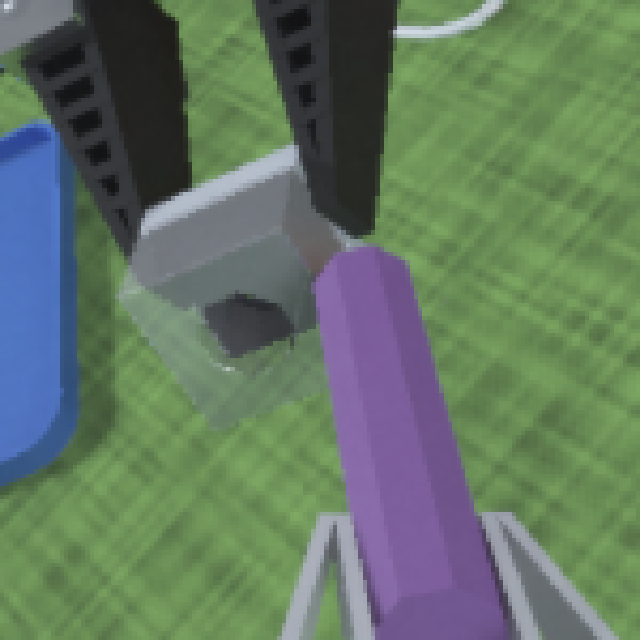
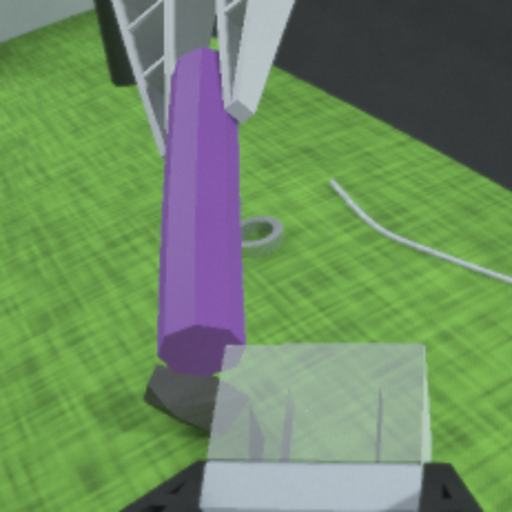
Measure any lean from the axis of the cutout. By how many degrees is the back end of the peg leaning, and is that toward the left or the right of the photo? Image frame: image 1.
9°, toward the right.
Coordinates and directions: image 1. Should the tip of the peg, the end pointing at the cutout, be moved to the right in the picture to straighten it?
Yes
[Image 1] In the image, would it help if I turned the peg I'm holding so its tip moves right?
Yes
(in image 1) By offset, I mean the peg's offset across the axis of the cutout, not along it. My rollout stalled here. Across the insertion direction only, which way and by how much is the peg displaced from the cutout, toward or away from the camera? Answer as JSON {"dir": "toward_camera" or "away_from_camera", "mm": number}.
{"dir": "toward_camera", "mm": 15}
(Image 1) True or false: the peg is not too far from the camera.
True
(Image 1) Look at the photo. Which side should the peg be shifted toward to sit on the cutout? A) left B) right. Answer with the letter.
A
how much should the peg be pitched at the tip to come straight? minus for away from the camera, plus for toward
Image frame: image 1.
+7°
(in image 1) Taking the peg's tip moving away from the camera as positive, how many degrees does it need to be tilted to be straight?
-7°
